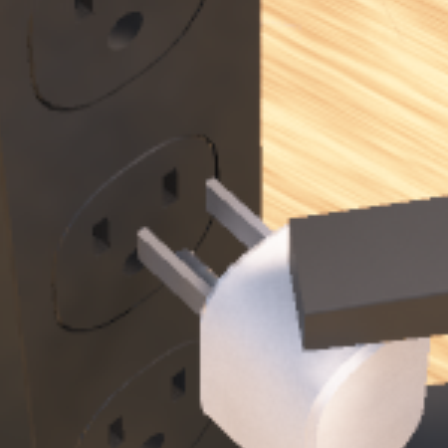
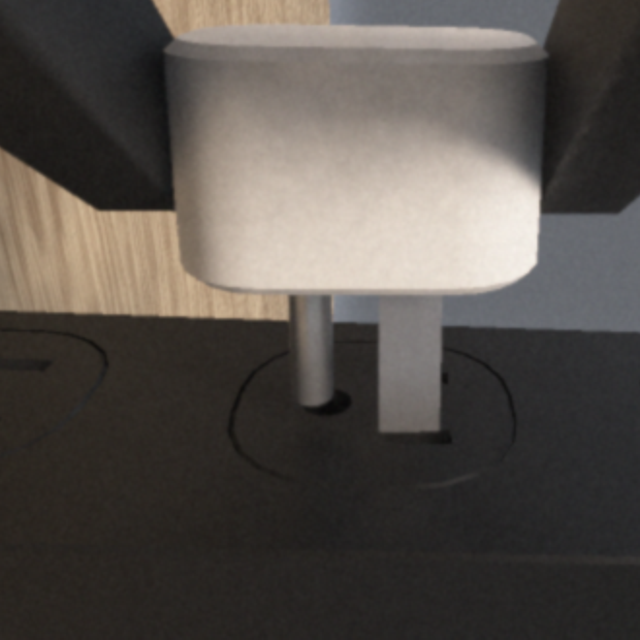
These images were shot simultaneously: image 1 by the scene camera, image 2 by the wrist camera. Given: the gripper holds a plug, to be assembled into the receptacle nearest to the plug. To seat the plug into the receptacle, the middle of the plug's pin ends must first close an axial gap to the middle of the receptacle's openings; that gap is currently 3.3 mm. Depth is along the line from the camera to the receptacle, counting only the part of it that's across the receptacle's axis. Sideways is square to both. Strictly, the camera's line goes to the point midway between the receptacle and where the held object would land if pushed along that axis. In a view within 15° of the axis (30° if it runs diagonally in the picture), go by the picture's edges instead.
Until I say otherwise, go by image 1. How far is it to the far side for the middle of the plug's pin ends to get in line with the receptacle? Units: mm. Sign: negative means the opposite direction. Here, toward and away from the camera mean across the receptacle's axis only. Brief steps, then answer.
Image 1: tip at (174, 237), receptacle at (137, 234)
Image 2: tip at (364, 397), receptacle at (375, 403)
Let g be the gap along the axis, d the offset away from image 1's camera, and s the offset downward in image 1
s ≈ -3.2 mm
In image 1 it looks 4.2 mm out along the axis: 0.88 g + 0.47 d = 4.2
In image 2 it looks -1.3 mm across the axis (right is positive): -0.92 d - 0.39 s = -1.3
Solving: g = 3.3 mm, d = 2.8 mm
So: -2.8
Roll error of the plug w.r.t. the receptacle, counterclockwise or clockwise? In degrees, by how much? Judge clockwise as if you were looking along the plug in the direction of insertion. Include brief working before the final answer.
Across its tip, its midline runs from (136, 265) to (211, 209)
Matched to the receptacle, that would run from (136, 264) to (211, 210)
So it's rolled about 1° counterclockwise
So: counterclockwise, 1°
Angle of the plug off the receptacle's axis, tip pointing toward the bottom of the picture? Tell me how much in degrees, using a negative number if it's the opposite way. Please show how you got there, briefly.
Tip at (174, 237)
30 mm back along its center line: (317, 368)
If it were straight, that would be at (317, 364)
The difference has a component of 2.6 px toward the bottom of the picture
At about 7.3 px/mm, that's 2.6 / 7.3 = 0.4 mm
Its rear end leans asin(0.4 / 30) = 1° that way, so its tip points toward the top of the picture
So: -1
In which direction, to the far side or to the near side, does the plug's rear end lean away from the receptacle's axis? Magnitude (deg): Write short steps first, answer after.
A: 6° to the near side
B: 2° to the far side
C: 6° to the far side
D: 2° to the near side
If it were straight, the plug would be seen about 62° from end-on
It's seen about 64° from end-on
Its rear end leans 64 - 62 = 2° to the far side, so its tip points to the near side
So: B
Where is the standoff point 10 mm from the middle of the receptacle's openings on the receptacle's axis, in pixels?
(183, 276)
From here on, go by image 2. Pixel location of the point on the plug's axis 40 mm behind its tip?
(361, 44)
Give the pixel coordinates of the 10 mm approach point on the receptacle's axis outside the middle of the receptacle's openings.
(378, 327)
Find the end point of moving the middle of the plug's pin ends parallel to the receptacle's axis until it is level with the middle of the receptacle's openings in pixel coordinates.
(363, 422)
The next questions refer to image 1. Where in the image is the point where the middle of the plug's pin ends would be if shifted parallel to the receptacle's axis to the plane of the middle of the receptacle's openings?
(159, 223)
